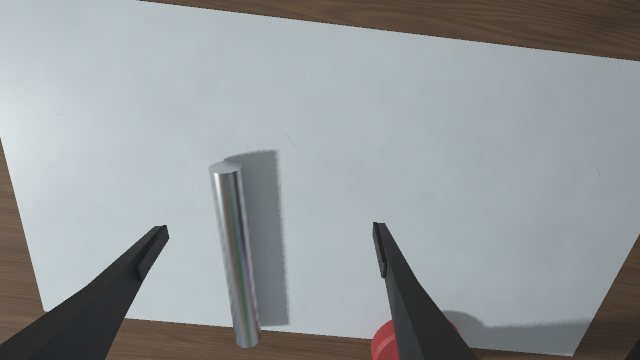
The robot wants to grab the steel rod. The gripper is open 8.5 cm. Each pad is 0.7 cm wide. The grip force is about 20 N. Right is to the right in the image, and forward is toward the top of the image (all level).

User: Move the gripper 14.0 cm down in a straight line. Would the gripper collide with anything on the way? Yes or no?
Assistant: No
